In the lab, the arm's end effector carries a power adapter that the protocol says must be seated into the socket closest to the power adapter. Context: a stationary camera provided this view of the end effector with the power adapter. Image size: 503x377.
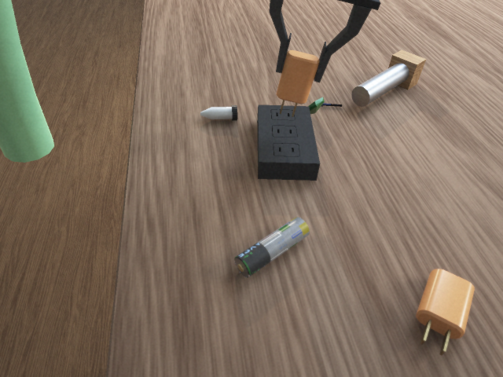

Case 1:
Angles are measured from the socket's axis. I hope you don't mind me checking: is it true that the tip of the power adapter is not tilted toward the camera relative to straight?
No
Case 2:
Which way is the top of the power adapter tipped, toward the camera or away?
away
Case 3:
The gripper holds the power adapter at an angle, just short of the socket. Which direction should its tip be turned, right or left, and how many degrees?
Right, 8 degrees
